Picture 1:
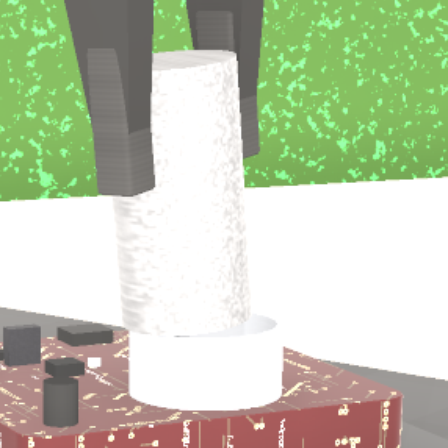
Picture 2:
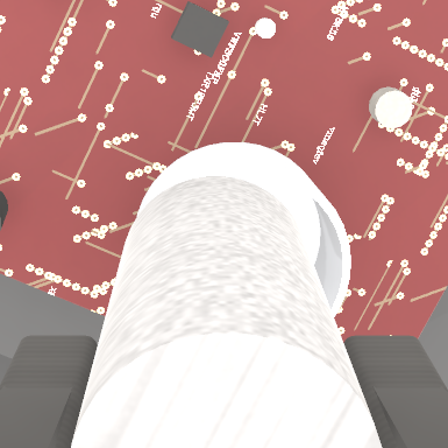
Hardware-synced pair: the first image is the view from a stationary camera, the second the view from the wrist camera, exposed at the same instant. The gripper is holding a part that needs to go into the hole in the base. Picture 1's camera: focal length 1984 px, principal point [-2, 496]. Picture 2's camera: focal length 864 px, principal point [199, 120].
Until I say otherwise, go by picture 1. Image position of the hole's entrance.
[206, 322]
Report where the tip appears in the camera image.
[186, 318]
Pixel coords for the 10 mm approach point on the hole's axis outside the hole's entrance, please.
[207, 277]
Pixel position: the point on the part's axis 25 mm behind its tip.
[178, 203]
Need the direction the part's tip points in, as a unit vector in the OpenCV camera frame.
[0.10, 0.94, 0.34]
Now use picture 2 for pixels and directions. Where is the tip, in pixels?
[214, 266]
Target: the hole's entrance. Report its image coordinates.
[245, 271]
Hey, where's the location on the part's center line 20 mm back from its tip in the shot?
[217, 320]
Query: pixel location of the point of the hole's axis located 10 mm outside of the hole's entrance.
[256, 297]
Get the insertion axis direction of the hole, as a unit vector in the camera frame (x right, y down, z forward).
[-0.10, -0.20, 0.97]
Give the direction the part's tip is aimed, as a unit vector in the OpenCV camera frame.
[0.00, -0.18, 0.98]
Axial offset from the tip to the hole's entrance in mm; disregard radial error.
1.6 mm
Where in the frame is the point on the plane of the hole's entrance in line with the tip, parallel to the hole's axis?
[213, 262]
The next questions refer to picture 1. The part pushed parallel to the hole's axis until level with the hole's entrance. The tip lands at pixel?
[186, 325]
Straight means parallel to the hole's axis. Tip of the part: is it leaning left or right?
Right.
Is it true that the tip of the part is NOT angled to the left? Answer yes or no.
yes
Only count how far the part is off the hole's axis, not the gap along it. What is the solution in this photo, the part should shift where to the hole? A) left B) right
B
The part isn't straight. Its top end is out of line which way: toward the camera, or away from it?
toward
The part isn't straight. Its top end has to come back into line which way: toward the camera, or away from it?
away
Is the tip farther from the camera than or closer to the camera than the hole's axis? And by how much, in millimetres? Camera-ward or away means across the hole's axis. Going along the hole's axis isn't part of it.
3.0 mm closer
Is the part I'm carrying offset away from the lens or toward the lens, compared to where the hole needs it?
It's offset toward the lens.
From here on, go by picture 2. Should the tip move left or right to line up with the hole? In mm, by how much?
4.1 mm right
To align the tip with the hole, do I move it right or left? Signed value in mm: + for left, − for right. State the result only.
-4.1
